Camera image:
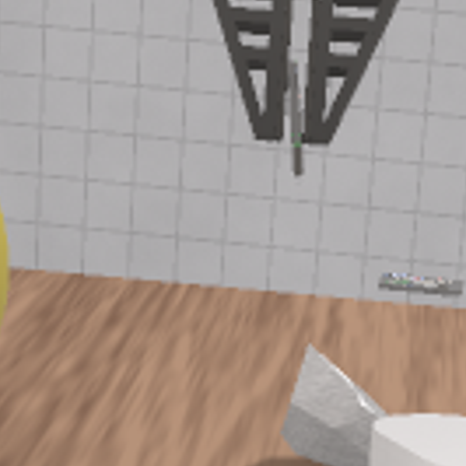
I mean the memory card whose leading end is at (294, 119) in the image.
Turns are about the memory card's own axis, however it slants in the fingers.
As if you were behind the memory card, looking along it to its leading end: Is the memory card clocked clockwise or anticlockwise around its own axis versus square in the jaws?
Clockwise
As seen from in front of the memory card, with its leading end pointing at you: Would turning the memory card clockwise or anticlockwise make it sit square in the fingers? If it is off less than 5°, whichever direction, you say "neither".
Clockwise
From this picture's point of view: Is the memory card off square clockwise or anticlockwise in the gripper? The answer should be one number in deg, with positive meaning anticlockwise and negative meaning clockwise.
8
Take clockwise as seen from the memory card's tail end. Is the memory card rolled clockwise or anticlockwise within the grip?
Clockwise
